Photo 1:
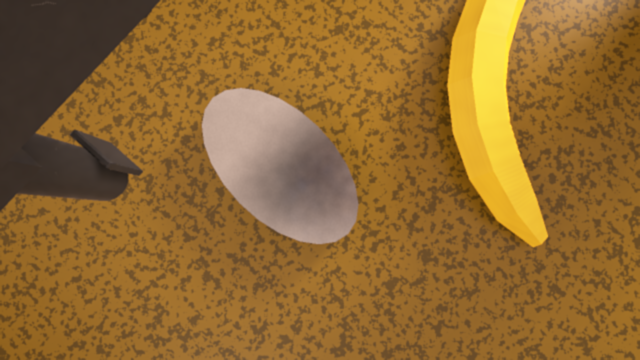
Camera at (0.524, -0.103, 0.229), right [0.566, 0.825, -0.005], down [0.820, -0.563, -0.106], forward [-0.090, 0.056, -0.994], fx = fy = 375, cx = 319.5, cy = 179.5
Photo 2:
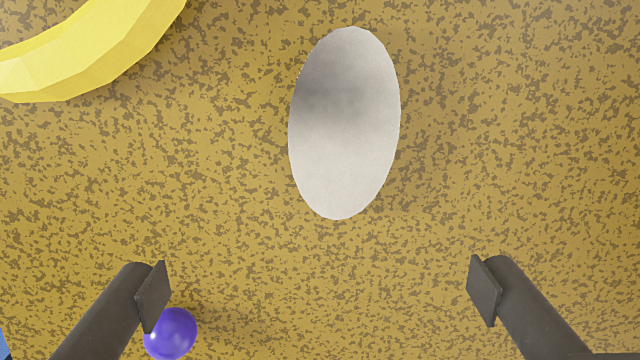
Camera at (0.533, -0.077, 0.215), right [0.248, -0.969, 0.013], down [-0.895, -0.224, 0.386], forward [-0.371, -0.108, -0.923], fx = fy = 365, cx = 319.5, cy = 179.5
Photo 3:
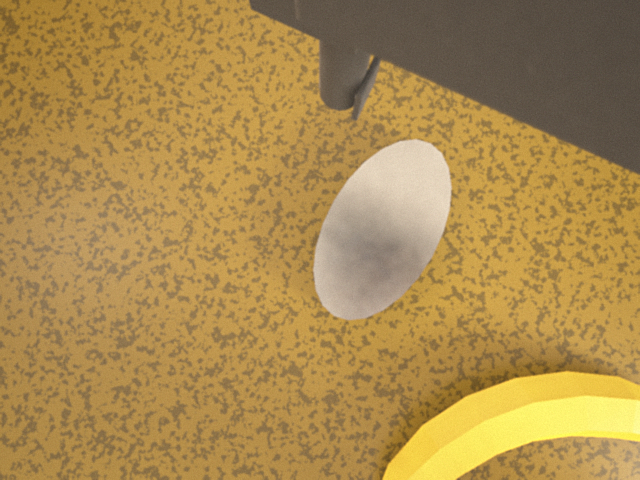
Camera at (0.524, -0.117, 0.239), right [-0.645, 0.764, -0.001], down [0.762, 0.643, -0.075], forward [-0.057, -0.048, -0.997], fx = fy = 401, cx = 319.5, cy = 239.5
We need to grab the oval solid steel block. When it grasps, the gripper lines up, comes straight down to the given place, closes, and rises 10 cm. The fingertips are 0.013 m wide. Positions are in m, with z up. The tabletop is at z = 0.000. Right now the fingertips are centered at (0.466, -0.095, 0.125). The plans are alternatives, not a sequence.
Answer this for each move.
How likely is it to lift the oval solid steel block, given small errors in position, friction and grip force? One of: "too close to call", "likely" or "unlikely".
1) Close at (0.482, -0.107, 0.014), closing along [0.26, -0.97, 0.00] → likely
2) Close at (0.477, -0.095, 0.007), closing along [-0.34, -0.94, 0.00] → too close to call
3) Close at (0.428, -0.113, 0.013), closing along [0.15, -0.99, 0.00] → unlikely
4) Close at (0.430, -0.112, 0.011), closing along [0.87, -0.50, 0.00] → unlikely
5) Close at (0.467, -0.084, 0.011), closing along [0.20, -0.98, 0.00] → unlikely
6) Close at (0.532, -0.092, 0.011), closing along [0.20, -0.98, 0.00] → unlikely
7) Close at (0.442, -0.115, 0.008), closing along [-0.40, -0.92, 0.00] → unlikely
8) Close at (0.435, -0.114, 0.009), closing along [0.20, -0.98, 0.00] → unlikely
